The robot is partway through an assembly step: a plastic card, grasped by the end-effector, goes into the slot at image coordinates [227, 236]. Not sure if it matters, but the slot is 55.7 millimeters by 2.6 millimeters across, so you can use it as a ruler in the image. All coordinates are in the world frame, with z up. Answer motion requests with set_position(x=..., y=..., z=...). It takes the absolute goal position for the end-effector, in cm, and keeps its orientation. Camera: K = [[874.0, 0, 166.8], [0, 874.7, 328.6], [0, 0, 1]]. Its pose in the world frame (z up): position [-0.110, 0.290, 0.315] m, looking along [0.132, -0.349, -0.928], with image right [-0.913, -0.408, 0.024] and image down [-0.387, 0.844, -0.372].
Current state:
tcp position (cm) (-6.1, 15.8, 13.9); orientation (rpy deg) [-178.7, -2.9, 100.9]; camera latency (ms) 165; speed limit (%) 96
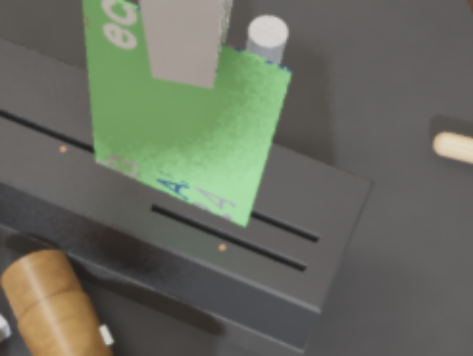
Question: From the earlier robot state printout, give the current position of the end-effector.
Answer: (-6.1, 15.8, 13.9)
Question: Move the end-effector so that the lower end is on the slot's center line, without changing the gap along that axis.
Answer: set_position(x=-8.3, y=16.0, z=13.9)
